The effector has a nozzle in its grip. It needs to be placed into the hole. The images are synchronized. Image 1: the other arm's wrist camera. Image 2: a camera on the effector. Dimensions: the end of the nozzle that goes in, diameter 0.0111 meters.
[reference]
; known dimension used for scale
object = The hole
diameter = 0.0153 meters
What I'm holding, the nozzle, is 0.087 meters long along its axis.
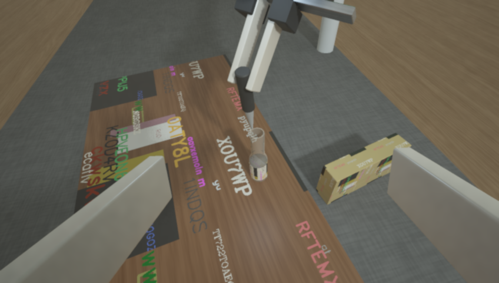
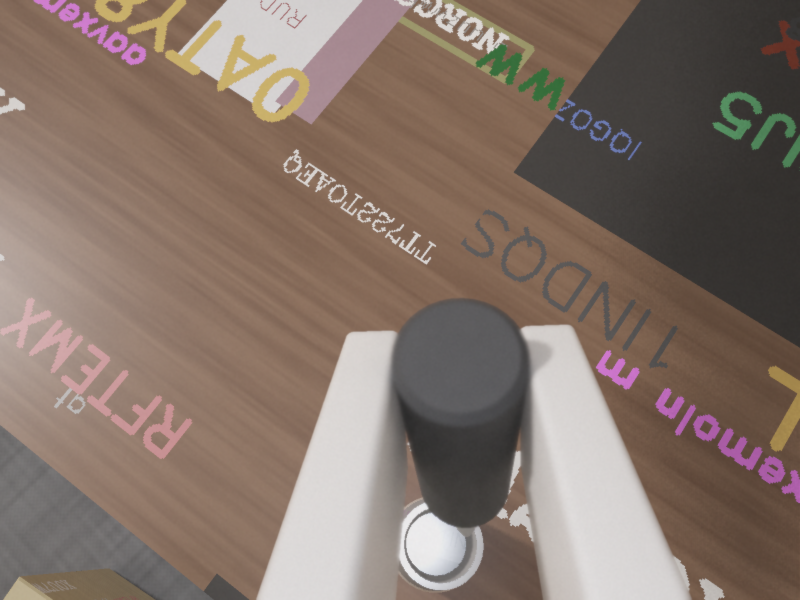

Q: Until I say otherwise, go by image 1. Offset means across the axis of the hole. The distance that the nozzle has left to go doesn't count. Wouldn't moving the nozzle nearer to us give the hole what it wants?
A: Yes
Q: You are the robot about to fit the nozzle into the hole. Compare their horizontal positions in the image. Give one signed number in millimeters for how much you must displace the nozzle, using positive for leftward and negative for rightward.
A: -6 mm
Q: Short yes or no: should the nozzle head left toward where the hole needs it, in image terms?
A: No
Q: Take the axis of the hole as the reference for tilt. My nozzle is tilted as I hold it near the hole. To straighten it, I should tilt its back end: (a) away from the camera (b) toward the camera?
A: a
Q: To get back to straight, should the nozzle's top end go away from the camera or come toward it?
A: Away
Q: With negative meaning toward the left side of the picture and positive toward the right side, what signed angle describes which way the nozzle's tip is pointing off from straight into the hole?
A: +3°
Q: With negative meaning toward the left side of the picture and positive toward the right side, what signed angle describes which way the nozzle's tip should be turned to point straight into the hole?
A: -3°
